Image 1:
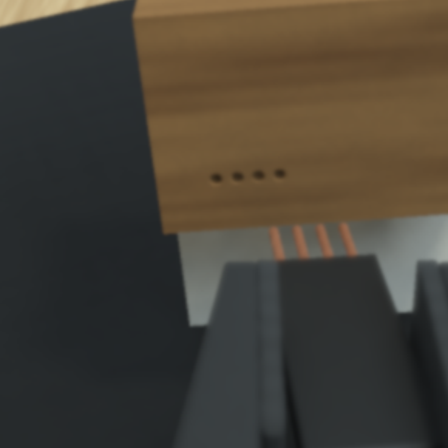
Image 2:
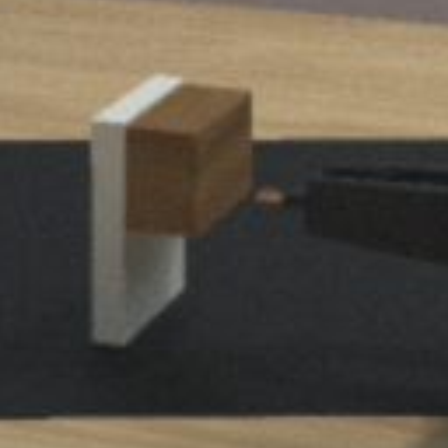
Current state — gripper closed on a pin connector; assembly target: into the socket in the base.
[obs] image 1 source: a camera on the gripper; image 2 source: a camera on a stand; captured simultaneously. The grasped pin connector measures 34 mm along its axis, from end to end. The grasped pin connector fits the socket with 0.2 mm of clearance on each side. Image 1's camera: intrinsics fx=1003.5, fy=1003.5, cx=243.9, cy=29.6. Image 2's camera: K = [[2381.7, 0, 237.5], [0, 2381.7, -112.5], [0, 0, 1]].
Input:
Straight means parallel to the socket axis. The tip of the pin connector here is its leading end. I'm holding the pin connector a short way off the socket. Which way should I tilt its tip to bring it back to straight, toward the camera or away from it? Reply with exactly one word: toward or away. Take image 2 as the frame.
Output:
away
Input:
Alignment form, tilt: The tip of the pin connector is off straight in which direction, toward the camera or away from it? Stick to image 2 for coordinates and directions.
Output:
The tip is off straight by 5° toward the camera.
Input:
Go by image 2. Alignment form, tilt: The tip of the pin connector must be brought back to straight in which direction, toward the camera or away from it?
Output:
The tip must be brought back 5° away from the camera.
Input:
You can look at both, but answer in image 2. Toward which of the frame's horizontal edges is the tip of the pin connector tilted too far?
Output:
Toward the bottom edge
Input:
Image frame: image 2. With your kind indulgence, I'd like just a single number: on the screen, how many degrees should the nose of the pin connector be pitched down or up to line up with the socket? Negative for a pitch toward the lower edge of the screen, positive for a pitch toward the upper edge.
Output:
+5°
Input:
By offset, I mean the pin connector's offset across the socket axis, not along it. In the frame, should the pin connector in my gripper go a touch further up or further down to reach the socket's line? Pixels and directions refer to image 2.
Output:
down
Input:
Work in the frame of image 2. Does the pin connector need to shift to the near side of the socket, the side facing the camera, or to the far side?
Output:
near
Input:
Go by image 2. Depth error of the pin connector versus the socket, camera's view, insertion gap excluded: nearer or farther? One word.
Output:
farther
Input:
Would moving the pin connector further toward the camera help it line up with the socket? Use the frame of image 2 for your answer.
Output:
Yes
